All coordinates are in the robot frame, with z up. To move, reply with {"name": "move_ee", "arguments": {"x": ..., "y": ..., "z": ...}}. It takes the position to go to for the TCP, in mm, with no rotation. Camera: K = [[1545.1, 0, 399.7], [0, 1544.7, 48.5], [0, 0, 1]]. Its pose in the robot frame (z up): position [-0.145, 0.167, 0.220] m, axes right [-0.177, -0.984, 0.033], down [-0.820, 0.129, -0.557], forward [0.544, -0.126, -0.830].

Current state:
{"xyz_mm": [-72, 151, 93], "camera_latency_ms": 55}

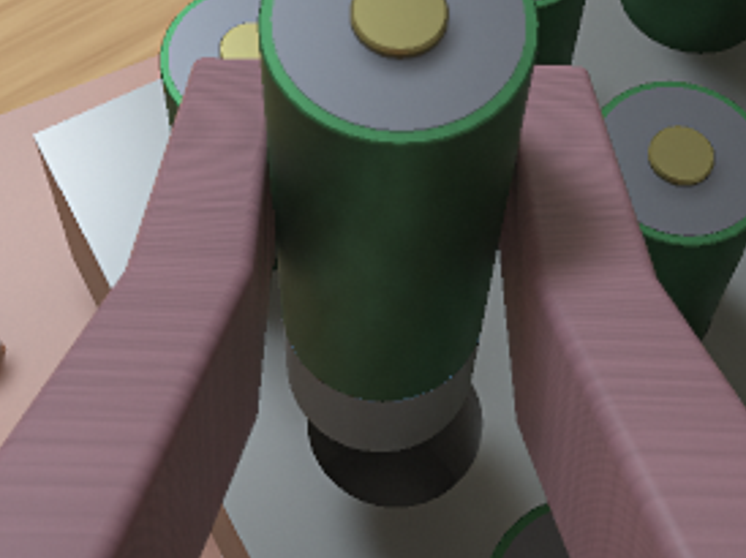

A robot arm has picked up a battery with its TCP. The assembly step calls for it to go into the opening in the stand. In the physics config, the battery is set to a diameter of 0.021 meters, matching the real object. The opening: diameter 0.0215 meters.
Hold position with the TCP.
{"name": "move_ee", "arguments": {"x": -72, "y": 151, "z": 93}}
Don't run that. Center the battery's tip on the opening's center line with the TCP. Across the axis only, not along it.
{"name": "move_ee", "arguments": {"x": -73, "y": 149, "z": 93}}
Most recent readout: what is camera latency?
55 ms
